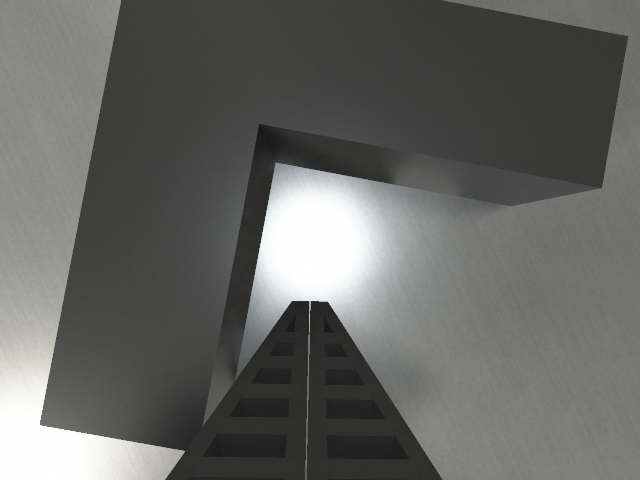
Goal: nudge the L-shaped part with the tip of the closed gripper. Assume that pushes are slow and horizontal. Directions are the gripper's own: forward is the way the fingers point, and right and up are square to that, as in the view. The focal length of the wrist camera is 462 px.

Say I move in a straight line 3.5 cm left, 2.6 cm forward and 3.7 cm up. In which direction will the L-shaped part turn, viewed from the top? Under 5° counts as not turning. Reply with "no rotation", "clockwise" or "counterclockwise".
clockwise
